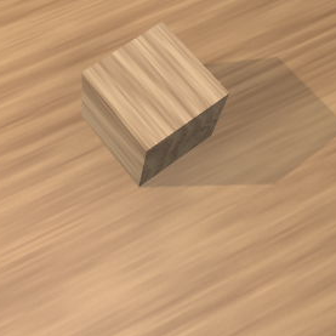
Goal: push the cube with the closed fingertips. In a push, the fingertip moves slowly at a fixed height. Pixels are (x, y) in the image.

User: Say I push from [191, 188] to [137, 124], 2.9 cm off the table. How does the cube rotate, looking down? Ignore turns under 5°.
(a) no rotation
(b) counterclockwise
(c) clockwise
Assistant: c
